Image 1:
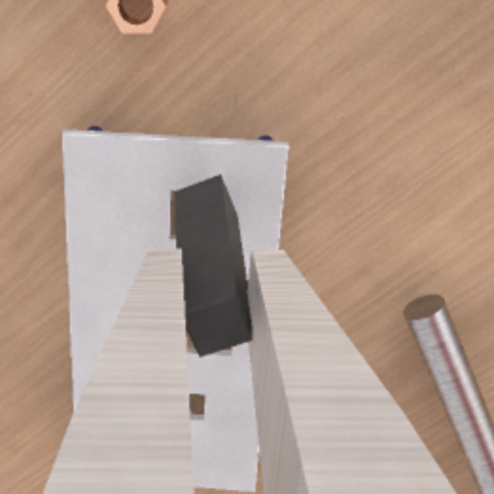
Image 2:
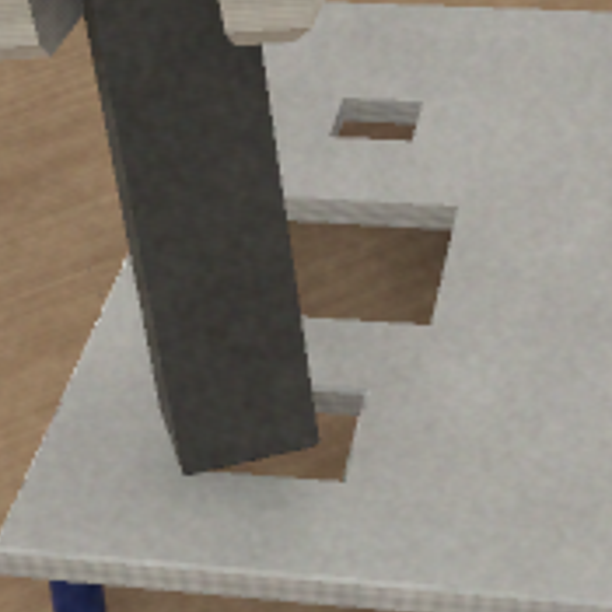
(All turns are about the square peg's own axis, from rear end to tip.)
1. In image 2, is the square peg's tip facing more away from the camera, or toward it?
away

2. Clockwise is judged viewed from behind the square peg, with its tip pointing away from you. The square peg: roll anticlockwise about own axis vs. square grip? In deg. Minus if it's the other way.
23

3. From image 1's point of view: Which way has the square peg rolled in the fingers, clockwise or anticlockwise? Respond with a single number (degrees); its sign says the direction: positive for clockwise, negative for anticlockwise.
-23

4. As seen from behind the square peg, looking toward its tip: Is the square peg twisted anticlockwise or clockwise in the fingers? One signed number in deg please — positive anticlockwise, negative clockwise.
23
